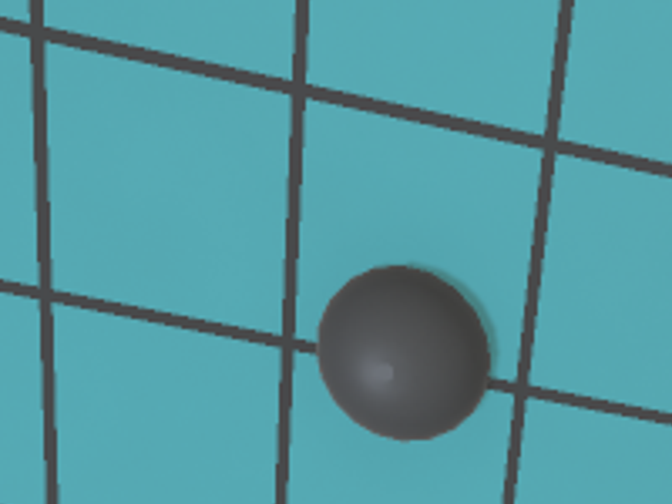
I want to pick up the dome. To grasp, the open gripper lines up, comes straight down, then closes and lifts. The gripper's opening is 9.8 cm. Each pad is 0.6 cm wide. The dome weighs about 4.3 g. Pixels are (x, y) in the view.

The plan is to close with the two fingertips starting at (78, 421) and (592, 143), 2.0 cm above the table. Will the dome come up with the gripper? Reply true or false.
false
